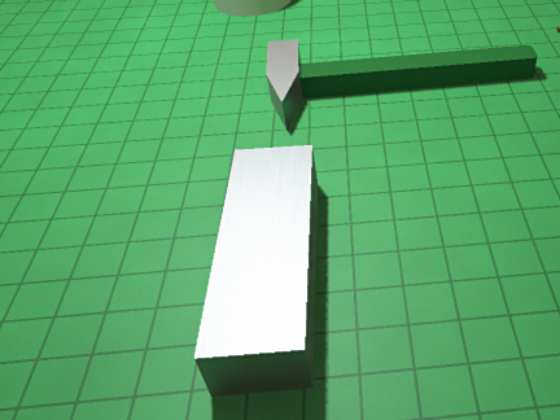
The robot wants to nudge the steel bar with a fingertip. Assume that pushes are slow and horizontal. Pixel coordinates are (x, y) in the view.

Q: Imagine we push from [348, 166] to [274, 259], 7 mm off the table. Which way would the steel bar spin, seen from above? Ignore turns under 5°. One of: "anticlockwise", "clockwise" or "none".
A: anticlockwise
